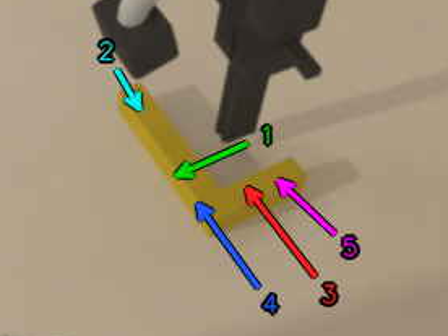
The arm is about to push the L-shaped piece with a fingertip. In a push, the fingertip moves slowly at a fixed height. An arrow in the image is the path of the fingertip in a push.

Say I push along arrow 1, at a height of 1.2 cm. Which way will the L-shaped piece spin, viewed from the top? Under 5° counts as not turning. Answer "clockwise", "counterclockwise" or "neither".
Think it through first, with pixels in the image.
The push goes from (246, 144) to (177, 174).
In the image, it goes mostly left.
The center of mass is at (200, 167).
The push's line passes through the center of mass.
Pushing left, through the center of mass, slides it with almost no turn.
Answer: neither
